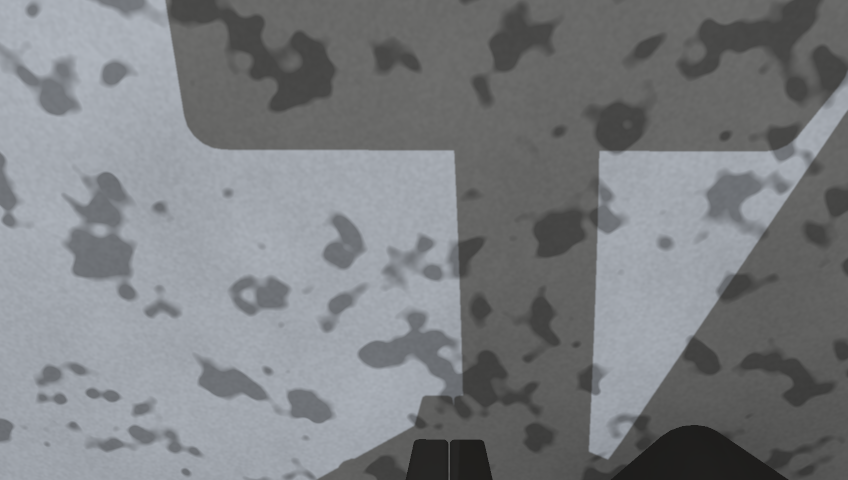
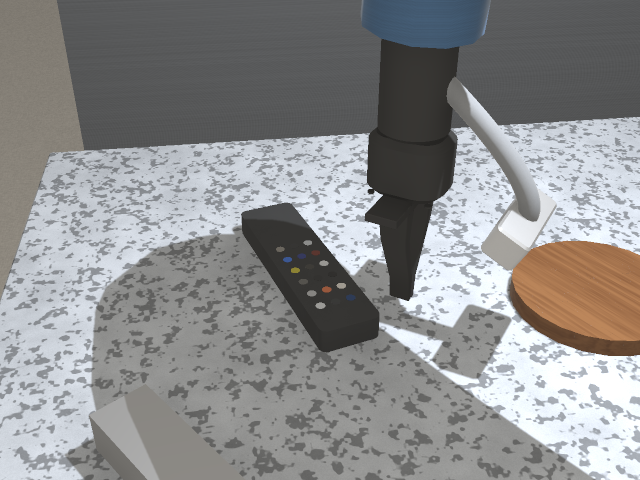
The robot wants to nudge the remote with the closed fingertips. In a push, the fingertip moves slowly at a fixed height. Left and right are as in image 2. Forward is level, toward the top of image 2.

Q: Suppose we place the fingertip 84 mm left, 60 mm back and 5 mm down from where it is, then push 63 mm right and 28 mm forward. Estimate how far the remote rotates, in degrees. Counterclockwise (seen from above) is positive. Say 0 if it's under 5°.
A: 21
